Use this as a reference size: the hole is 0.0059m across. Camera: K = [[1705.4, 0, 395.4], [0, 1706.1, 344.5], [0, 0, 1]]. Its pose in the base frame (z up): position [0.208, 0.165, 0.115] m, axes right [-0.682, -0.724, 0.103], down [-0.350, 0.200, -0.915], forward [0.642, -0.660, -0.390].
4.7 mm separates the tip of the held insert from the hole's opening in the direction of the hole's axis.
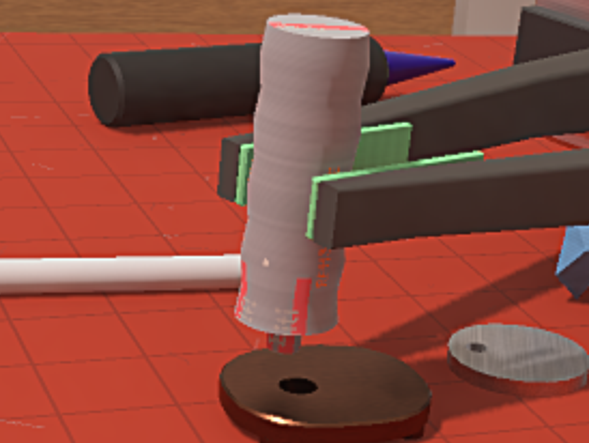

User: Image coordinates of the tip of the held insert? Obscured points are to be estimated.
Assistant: [283, 347]

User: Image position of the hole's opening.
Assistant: [298, 385]

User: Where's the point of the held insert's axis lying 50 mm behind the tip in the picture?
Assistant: [318, 29]

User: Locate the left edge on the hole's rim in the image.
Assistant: [279, 384]

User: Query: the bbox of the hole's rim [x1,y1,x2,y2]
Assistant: [279, 377, 316, 393]

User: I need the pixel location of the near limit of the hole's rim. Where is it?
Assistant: [297, 393]

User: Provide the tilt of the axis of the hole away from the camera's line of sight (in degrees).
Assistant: 65°

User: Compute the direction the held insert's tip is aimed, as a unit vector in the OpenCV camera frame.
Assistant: [-0.13, 0.92, 0.38]

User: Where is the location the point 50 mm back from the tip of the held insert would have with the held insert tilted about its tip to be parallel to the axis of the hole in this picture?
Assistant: [310, 28]

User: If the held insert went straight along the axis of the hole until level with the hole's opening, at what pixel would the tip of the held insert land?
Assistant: [280, 374]

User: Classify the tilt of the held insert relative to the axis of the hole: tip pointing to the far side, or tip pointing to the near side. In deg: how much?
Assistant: 0°

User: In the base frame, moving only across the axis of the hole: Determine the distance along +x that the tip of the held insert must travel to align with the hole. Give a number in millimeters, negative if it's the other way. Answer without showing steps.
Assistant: -4.6

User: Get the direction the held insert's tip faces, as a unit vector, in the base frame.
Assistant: [0.01, 0.02, -1.00]

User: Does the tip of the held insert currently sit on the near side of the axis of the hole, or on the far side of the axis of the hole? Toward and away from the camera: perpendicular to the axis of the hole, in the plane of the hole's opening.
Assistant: far side

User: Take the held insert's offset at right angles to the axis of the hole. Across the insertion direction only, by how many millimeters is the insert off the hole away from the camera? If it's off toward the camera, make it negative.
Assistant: +3.6 mm

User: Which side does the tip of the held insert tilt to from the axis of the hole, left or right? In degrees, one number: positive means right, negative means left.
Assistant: -1

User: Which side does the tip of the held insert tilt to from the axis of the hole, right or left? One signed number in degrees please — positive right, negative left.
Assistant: -1

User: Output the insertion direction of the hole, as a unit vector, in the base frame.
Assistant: [0.00, 0.00, -1.00]
